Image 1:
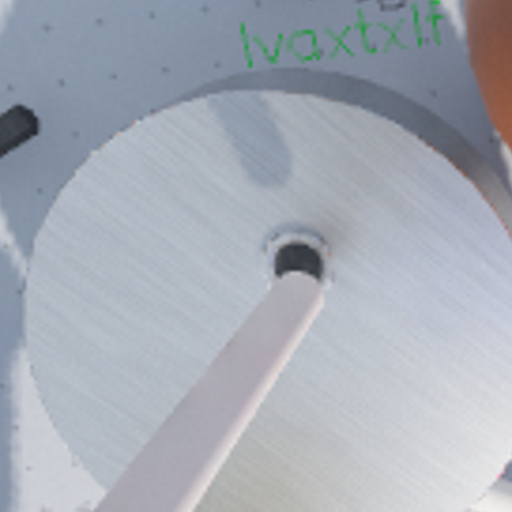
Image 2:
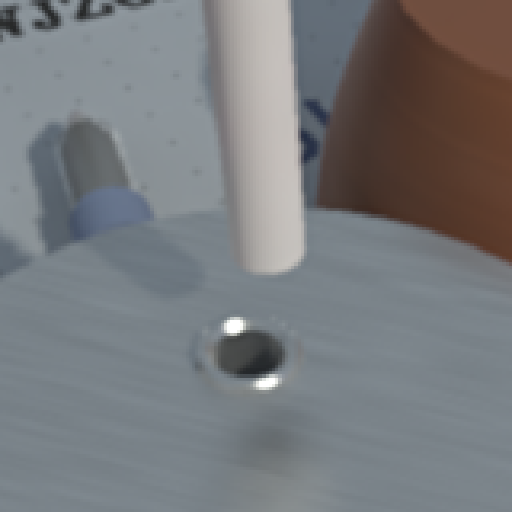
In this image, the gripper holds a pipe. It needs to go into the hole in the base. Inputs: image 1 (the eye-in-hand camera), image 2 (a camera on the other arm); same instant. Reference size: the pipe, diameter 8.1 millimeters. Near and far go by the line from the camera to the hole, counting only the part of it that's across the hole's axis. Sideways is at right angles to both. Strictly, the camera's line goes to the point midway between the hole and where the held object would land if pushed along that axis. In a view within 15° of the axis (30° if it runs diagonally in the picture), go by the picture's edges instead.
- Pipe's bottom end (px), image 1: x=298, y=295
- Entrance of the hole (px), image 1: x=297, y=267
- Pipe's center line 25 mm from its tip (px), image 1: x=256, y=353
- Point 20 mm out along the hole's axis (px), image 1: x=274, y=306
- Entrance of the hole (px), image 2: x=248, y=348
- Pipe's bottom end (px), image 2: x=267, y=249
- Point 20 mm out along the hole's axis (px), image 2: x=242, y=209
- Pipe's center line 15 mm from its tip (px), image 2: x=257, y=133
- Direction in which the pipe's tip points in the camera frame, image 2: [0.02, 0.64, 0.77]
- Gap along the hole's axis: 14.0 mm
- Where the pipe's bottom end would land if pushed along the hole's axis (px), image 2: x=270, y=343
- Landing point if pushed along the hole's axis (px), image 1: x=312, y=269
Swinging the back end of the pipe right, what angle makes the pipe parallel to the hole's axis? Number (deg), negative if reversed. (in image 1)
3
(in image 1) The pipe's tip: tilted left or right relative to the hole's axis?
Right
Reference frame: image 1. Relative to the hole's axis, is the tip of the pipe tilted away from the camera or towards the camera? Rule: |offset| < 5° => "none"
none
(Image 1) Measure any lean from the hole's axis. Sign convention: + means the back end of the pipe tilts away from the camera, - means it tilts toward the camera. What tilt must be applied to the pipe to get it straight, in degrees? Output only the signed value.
-2
